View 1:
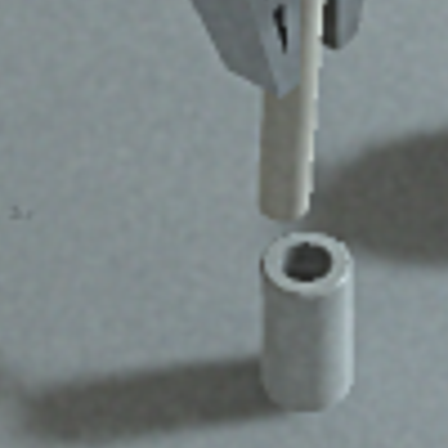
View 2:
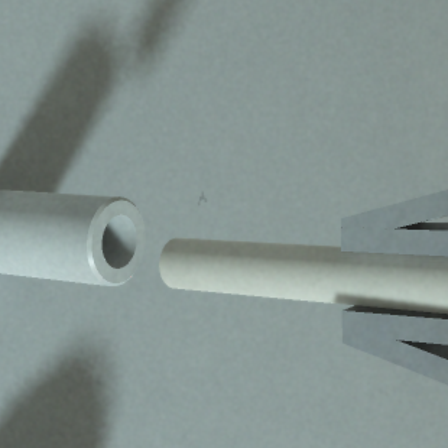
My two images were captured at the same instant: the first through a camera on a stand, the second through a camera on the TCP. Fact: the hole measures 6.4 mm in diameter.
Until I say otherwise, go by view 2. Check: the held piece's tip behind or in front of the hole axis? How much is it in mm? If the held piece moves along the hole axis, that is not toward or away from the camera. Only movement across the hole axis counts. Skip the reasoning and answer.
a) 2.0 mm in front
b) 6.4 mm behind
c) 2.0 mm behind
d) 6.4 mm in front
b

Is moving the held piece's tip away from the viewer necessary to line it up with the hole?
no

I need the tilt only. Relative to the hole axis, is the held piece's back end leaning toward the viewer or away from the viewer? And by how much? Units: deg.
toward, 6°

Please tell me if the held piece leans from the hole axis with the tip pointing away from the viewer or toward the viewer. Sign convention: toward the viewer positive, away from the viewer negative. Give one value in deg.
-6

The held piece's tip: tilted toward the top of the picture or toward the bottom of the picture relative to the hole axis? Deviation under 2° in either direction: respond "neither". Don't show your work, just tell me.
neither
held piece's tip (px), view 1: (283,201)
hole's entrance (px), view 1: (306,262)
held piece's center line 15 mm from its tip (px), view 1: (288,116)
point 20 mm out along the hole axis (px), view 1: (304,138)
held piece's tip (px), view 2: (176,262)
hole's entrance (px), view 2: (119,241)
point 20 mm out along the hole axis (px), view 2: (262,254)
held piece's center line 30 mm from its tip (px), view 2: (390,278)
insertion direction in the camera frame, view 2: [-0.87, -0.03, 0.49]
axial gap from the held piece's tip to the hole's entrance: 4.0 mm
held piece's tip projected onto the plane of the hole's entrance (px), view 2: (150,260)
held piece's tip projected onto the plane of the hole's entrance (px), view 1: (283,225)

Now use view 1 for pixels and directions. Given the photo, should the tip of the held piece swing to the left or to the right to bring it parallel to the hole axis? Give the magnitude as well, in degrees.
right, 3°

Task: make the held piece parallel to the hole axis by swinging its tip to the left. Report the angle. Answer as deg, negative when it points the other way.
-3
